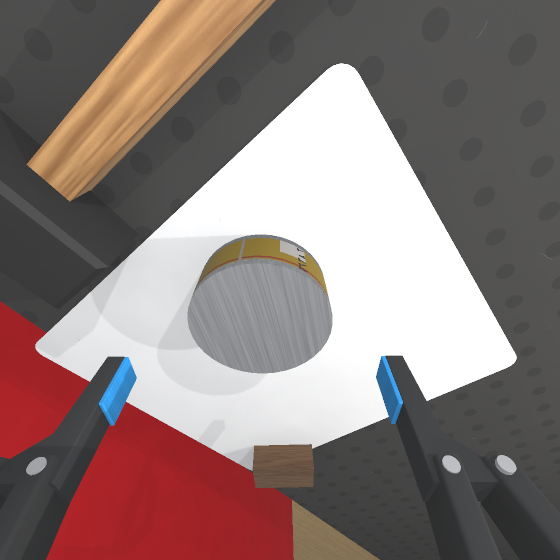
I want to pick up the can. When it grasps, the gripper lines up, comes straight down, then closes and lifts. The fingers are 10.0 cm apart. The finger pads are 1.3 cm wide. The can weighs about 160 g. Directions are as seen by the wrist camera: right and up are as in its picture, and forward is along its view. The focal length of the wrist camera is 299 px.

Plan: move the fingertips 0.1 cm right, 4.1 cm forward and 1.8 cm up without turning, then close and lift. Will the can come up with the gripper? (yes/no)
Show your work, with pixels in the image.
Open fingertips: (172, 312) and (356, 311)
Their height above the table: 4.1 cm
Way in: clear.
Between the pads: nothing. They close 0.6 cm short of it.
Answer: no
